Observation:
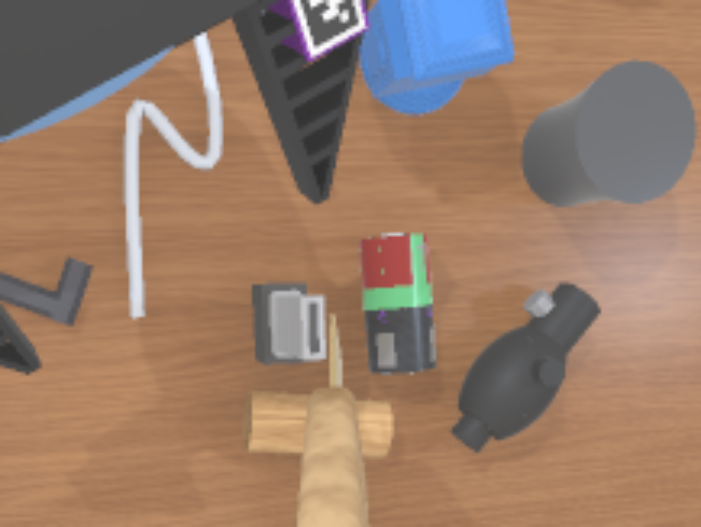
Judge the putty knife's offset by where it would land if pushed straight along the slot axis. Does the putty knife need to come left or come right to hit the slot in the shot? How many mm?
Left, 3 mm
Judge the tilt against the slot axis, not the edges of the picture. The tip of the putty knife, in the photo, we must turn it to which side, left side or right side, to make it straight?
left
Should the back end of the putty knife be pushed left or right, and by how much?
Right, 13°
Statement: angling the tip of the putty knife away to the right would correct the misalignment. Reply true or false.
false
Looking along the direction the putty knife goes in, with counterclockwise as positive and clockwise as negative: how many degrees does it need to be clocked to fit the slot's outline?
-9°
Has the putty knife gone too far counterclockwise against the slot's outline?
Yes
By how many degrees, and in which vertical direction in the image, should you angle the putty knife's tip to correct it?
15° down
